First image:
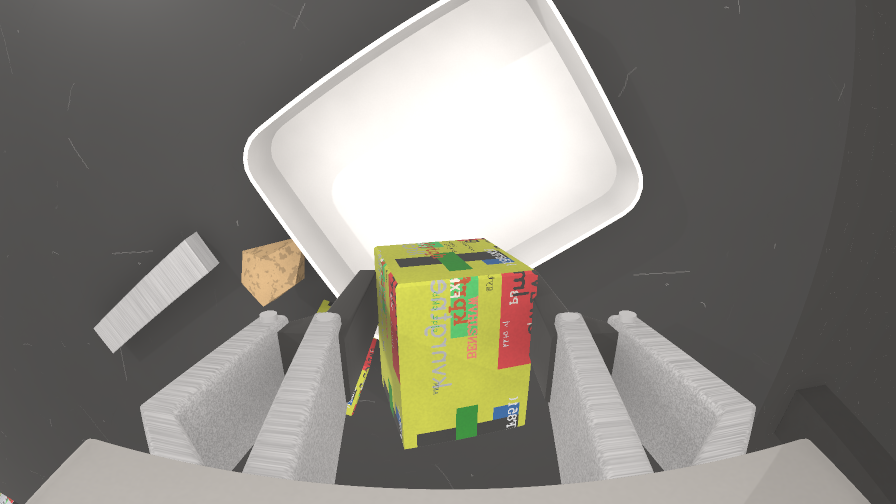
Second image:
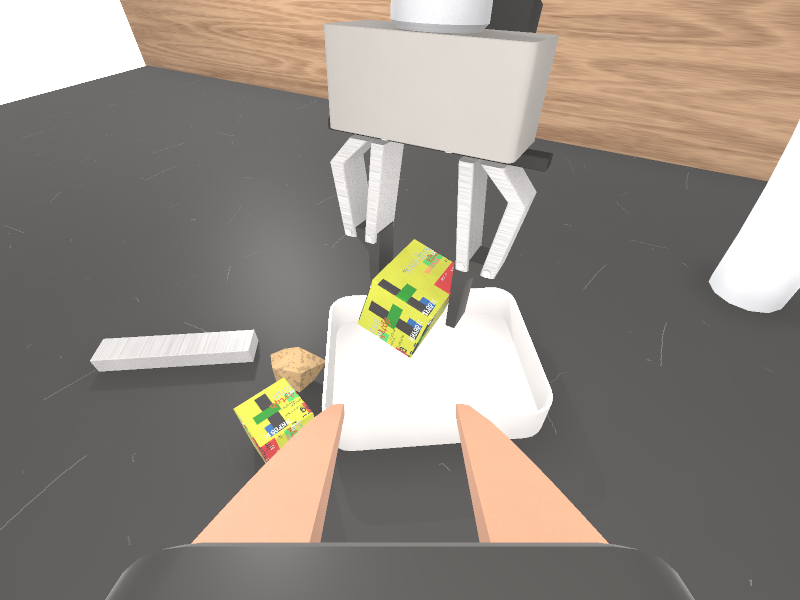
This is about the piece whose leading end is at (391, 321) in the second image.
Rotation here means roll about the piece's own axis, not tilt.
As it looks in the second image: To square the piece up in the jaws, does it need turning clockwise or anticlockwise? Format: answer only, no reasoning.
Anticlockwise
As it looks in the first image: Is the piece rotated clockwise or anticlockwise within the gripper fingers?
Anticlockwise
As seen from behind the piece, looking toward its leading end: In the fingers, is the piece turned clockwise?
No
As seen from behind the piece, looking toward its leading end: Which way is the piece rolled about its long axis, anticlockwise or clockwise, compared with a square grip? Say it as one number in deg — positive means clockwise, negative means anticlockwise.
-17
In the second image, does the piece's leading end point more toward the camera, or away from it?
Toward
